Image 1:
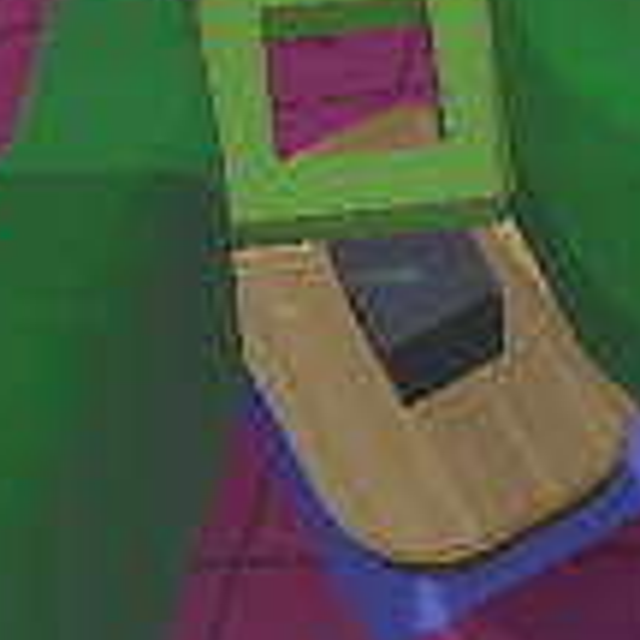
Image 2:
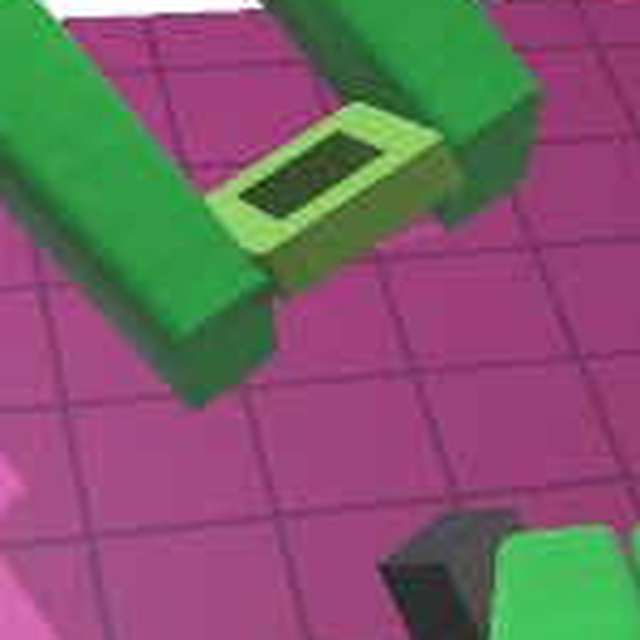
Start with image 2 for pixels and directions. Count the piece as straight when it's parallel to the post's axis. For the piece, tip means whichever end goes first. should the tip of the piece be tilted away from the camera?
no
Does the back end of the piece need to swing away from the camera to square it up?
Yes
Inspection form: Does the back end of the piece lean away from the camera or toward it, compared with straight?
The back end leans 12° toward the camera.
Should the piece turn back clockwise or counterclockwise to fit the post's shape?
counterclockwise
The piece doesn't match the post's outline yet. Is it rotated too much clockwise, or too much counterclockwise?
It's rotated too much clockwise.
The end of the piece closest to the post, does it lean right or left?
It leans right.
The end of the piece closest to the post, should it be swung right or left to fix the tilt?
It should be swung left.
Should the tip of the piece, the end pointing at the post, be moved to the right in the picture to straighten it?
No
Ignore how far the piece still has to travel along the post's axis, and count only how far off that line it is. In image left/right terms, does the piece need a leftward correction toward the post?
Yes
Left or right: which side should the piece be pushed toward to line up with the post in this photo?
left
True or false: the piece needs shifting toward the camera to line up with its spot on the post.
False
